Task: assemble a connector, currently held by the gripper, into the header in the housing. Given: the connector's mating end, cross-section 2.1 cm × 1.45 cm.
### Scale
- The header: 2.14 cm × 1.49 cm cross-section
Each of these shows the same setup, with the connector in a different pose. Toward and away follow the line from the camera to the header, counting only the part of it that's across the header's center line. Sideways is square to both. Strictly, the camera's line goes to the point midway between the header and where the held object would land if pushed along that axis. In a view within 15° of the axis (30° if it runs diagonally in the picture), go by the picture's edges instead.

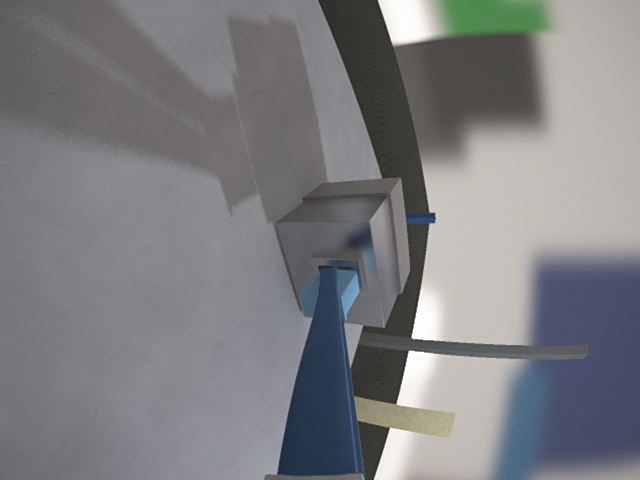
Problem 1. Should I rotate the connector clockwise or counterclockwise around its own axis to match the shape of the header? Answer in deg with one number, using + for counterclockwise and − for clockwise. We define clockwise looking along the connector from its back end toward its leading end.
2
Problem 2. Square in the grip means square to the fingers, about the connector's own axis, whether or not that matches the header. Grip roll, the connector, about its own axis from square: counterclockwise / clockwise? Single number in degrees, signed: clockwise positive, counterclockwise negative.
0
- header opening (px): [336, 277]
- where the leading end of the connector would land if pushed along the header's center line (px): [341, 279]
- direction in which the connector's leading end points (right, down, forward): [0.43, -0.45, 0.78]

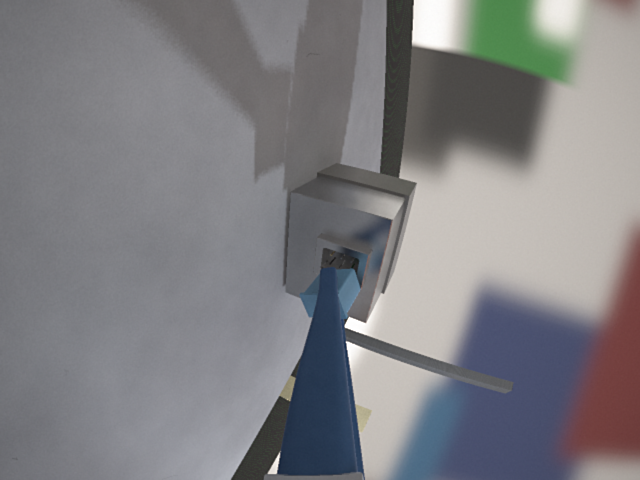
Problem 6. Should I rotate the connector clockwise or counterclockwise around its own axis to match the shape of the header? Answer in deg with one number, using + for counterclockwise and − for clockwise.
-25
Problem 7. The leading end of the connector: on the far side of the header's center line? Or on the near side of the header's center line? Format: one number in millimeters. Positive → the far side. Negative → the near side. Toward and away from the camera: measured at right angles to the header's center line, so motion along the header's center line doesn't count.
6.9
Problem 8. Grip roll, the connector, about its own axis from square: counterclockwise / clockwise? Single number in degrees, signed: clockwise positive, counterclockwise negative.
-9
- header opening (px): [339, 264]
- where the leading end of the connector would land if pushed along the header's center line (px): [342, 278]
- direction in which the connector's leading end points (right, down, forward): [0.43, -0.45, 0.78]

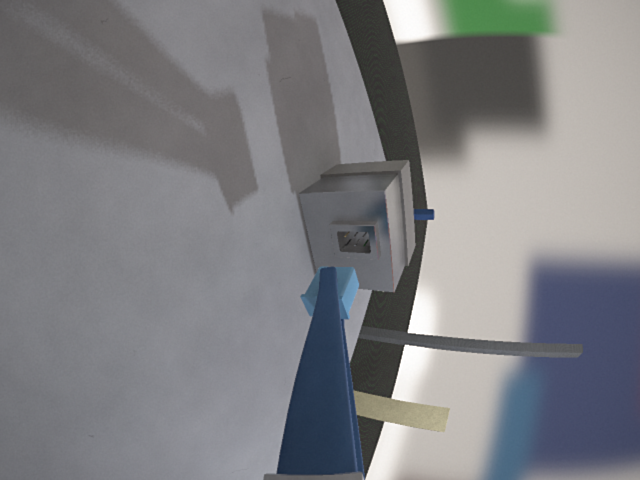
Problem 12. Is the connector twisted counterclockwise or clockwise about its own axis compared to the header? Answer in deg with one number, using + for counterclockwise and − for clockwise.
3
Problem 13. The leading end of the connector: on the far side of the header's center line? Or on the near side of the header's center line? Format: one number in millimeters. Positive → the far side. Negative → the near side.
3.1
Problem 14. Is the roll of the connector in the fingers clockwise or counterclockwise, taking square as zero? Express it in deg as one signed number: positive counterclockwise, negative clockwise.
3
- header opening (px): [353, 242]
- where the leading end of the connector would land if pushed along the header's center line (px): [357, 250]
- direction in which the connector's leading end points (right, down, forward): [0.35, -0.58, 0.73]

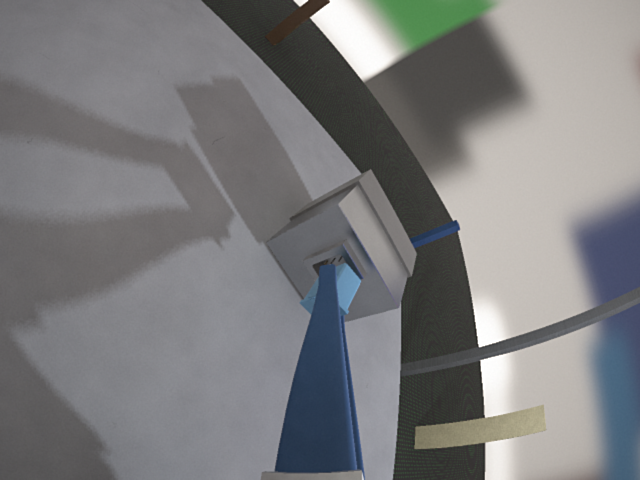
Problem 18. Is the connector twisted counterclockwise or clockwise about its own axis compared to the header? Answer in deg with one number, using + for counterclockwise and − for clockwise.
5
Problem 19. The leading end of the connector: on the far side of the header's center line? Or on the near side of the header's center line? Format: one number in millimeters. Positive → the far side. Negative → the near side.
-3.4
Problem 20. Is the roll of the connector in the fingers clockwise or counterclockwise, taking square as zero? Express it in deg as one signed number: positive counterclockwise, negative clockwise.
28
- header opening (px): [332, 270]
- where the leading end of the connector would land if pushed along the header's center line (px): [343, 271]
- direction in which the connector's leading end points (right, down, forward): [0.42, -0.57, 0.70]

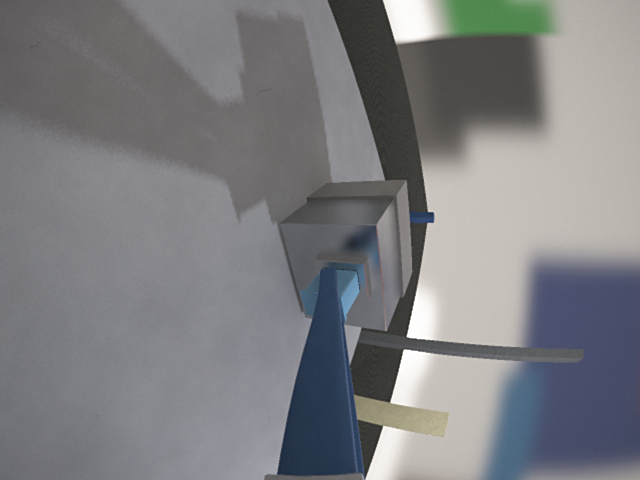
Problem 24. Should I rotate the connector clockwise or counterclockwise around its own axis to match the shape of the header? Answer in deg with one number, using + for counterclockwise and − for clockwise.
0
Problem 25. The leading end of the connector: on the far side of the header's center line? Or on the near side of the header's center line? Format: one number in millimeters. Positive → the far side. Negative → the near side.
0.0
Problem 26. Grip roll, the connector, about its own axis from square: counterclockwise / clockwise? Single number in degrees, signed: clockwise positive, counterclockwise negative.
0
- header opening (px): [340, 280]
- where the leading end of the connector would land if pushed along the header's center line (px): [340, 280]
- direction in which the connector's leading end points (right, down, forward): [0.43, -0.45, 0.78]

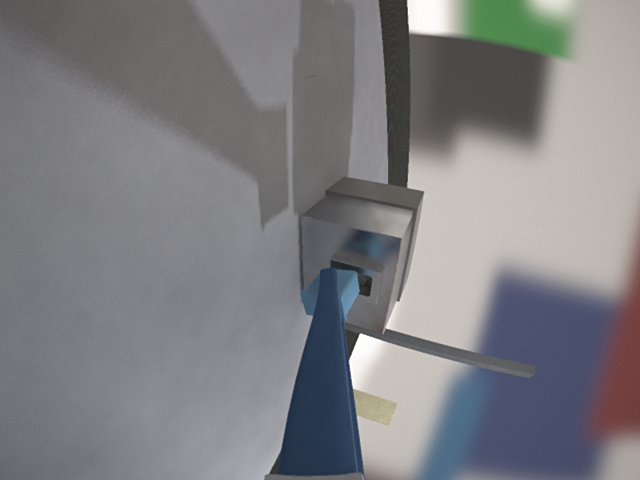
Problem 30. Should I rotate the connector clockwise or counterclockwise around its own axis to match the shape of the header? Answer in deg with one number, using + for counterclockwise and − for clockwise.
-12
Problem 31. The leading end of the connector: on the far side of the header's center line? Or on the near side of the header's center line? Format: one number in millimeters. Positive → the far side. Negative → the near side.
-0.7
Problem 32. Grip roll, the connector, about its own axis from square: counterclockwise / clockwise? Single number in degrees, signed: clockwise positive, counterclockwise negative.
0
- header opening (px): [353, 282]
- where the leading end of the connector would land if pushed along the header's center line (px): [344, 275]
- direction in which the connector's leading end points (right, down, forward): [0.43, -0.45, 0.78]

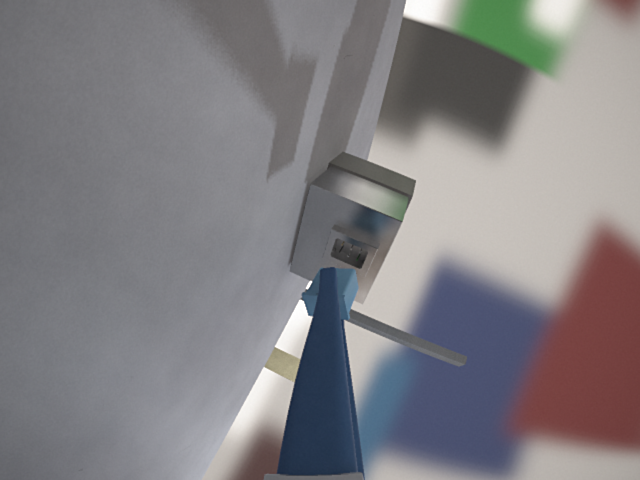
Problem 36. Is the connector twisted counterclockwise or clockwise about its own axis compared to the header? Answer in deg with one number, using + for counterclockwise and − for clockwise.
27
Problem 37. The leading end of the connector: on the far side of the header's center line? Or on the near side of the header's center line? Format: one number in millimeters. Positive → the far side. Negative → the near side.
1.2
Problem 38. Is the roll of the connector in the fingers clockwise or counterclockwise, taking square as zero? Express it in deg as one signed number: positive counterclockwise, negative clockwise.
0
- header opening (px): [348, 253]
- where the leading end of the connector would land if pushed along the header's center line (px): [350, 256]
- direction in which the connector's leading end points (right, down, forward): [0.34, -0.51, 0.79]

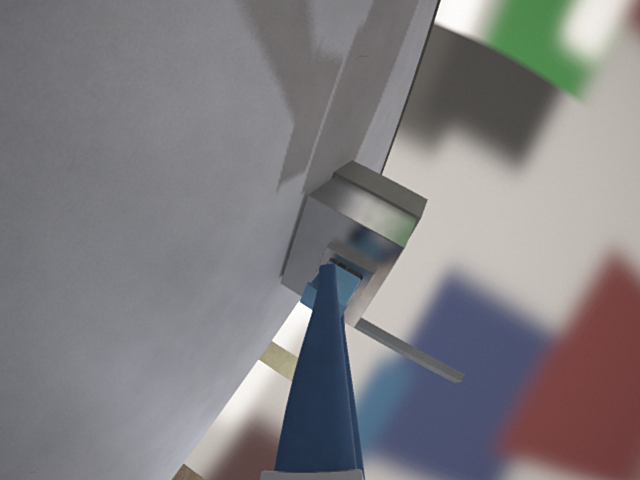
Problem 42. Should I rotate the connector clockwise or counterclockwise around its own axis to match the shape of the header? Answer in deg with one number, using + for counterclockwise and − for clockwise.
0
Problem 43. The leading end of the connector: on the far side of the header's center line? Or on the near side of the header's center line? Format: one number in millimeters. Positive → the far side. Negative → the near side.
0.1
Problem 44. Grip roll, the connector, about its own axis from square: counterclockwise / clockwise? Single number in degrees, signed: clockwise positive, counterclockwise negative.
30
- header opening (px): [342, 275]
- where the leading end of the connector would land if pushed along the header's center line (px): [342, 275]
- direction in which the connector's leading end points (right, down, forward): [0.43, -0.45, 0.78]
